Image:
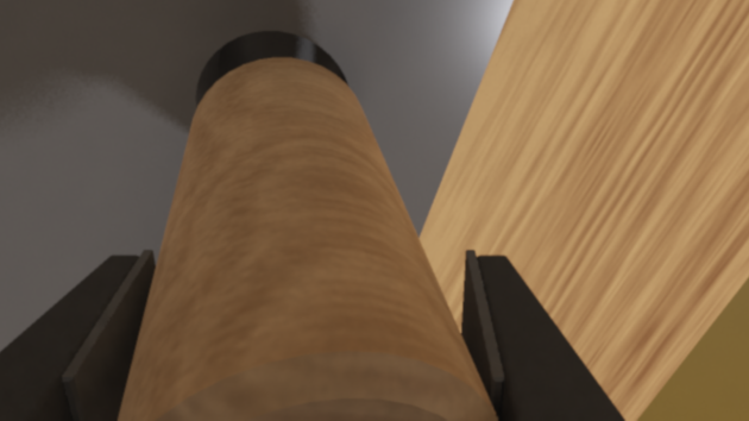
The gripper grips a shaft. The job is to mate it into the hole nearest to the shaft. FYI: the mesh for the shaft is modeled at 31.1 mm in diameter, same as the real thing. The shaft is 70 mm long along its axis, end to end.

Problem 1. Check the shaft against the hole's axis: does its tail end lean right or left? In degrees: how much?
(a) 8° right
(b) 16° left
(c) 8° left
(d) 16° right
a

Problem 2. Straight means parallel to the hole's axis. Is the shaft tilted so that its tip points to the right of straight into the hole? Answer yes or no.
no

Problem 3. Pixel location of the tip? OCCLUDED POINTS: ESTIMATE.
(280, 135)

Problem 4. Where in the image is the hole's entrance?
(274, 105)

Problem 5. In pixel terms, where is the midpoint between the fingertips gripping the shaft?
(312, 301)

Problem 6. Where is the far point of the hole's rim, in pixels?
(255, 171)

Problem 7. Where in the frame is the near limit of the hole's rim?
(294, 34)

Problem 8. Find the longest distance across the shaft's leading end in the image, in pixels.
151 px

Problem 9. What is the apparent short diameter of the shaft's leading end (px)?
134 px

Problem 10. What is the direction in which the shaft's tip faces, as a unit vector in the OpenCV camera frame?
[-0.20, -0.36, 0.91]

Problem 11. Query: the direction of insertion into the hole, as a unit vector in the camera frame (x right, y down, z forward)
[-0.06, -0.36, 0.93]

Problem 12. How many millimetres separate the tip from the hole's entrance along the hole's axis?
14 mm

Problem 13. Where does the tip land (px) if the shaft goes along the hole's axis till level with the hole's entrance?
(288, 107)

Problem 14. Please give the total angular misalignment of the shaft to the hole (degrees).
8°
